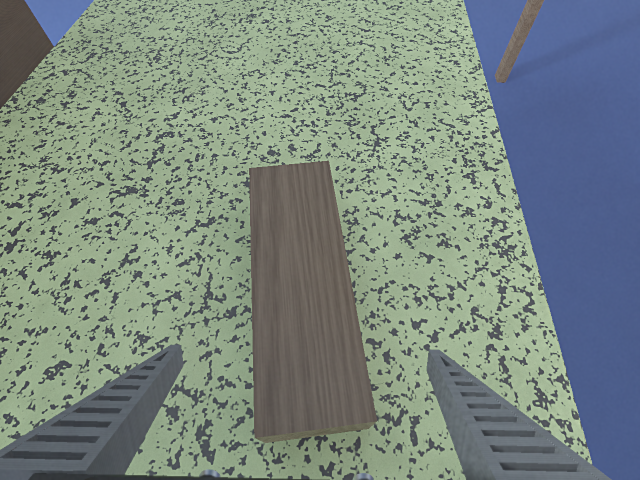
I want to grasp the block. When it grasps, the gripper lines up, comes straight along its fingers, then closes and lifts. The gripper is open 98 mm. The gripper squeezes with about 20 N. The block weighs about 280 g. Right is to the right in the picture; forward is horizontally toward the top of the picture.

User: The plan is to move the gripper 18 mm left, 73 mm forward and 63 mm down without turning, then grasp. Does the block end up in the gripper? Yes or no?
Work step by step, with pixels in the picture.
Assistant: Open fingertips: [209, 268] and [358, 270]
Their height above the table: 36 mm
Way in: clear.
The fingers overlap it by 14 mm from their tips.
Width at the pads: 64 mm
Once gripped, the pads press on it about 10° from head-on.
Weight: about 280 g
Center of mass: [301, 282]
The pads can hold that.
Answer: Yes

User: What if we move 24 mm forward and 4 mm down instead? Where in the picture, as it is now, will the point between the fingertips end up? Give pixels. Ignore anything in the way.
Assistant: [305, 304]

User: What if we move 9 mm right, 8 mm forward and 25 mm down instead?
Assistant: [325, 354]

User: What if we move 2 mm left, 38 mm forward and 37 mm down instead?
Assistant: [305, 304]

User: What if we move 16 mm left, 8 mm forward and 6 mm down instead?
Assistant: [268, 342]

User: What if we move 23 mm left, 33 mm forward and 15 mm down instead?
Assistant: [258, 296]

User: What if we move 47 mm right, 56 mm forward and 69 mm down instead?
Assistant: [383, 297]

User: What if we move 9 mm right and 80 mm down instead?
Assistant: [325, 393]
